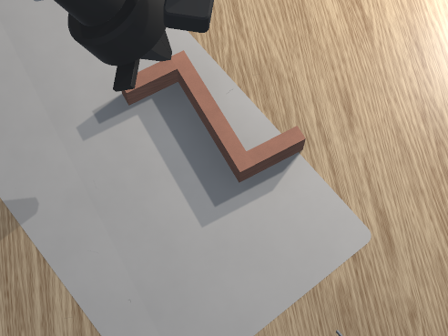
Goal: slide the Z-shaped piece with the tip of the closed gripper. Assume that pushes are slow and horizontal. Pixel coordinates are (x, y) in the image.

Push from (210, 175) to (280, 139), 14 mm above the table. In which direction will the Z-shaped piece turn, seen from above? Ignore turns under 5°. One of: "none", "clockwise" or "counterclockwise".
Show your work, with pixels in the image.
In the image, it goes mostly right.
The center of mass is at (210, 115).
The push's line passes below the center of mass.
Pushing right, below the center of mass, turns it counterclockwise.
Answer: counterclockwise
